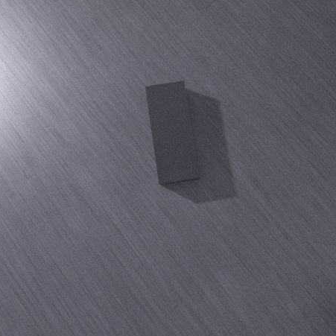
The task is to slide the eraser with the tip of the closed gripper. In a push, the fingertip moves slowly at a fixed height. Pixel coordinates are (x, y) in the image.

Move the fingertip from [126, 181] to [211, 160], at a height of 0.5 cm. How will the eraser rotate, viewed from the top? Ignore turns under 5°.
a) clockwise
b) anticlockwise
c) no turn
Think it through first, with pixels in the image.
In the image, it goes mostly right.
The center of mass is at [172, 132].
The push's line passes below the center of mass.
Pushing right, below the center of mass, turns it counterclockwise.
Answer: b
